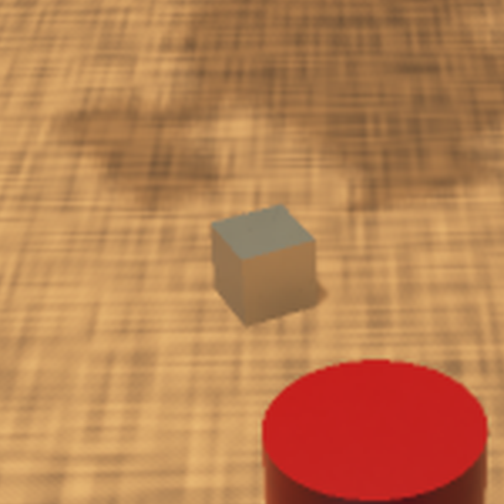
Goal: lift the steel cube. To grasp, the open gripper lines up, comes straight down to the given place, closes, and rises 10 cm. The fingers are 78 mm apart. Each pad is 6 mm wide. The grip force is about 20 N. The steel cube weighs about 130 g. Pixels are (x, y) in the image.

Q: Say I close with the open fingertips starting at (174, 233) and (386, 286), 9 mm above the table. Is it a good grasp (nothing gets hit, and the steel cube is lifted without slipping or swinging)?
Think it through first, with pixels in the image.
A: Way in: clear.
The fingers overlap it by 16 mm from their tips.
They meet a corner or a slope.
That's too steep for friction to hold.
Answer: No.
